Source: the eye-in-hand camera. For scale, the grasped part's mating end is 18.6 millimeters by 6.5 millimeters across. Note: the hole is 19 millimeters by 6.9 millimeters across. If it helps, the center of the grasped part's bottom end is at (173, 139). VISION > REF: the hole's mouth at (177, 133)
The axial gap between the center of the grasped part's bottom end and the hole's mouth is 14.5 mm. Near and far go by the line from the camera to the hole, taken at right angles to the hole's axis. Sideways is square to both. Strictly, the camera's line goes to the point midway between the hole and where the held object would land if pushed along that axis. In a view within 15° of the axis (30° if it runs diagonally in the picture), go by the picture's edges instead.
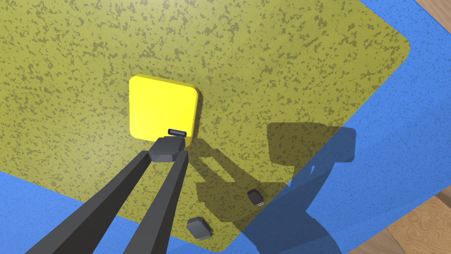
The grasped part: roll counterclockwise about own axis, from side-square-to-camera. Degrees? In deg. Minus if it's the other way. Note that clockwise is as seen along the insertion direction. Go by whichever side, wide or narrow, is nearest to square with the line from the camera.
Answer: 33
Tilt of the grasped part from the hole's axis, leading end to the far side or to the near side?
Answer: far side
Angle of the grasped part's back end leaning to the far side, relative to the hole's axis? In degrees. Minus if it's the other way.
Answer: -7
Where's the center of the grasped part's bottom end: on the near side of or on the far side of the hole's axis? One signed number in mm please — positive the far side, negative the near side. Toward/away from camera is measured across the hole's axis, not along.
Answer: -1
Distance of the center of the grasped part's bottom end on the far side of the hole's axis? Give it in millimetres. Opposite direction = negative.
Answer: -1
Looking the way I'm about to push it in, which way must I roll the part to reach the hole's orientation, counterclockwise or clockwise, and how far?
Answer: Clockwise, 12°.
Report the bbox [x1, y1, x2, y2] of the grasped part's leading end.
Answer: [163, 135, 183, 142]
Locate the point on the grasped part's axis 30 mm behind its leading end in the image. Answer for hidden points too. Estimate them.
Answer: (165, 153)
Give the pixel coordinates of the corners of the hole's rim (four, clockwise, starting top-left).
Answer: (168, 128), (186, 132), (186, 137), (167, 134)
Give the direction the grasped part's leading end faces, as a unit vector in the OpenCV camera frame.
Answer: [0.00, -0.34, 0.94]
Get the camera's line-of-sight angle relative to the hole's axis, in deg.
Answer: 32°
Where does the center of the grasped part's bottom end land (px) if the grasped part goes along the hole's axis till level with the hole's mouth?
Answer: (177, 131)
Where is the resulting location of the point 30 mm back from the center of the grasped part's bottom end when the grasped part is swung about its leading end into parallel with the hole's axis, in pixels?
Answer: (164, 157)
